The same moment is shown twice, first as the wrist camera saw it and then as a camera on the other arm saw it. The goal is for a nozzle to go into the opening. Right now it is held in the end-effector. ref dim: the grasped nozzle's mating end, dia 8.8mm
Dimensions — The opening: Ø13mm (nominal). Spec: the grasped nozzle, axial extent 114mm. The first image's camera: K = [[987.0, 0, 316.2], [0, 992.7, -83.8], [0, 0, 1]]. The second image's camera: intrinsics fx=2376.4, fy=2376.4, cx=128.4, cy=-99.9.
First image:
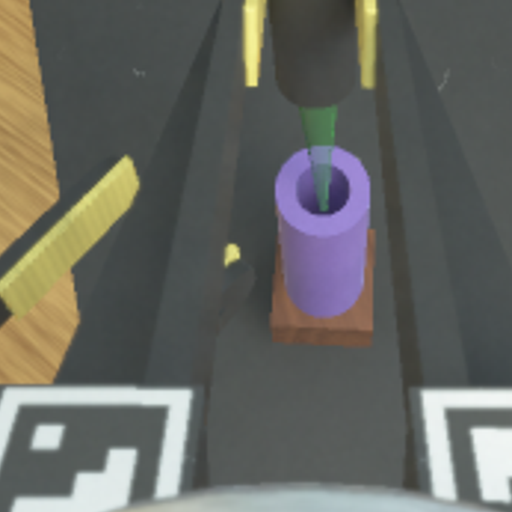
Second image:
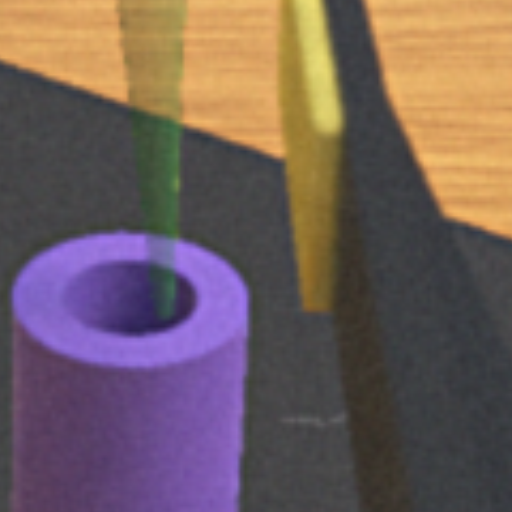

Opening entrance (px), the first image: (322, 189)
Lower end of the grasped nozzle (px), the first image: (323, 208)
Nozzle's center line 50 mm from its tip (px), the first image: (316, 84)
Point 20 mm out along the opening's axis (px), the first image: (322, 151)
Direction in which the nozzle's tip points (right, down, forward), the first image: [0.03, 0.69, 0.72]
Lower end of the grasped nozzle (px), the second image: (163, 312)
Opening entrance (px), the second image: (130, 297)
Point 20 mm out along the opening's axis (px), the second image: (135, 114)
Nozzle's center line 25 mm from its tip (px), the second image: (154, 71)
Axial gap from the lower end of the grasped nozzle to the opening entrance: 0.9 mm
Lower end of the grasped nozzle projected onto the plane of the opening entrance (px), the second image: (163, 320)
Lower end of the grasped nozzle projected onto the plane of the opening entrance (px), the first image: (323, 209)

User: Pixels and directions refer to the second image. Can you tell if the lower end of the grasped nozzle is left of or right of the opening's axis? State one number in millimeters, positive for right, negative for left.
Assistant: 3.2

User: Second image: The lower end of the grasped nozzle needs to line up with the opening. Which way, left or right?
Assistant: Left

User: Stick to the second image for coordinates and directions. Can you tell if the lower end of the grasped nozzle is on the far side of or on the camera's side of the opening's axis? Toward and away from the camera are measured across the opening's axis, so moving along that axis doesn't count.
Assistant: Camera's side

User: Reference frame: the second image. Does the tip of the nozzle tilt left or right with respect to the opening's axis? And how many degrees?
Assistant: Right, 4°

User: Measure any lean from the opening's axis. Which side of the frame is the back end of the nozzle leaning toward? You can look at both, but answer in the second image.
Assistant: Left

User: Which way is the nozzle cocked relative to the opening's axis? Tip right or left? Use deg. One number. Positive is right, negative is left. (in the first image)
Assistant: 1

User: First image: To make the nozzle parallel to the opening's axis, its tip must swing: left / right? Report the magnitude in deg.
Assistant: Left, 1°
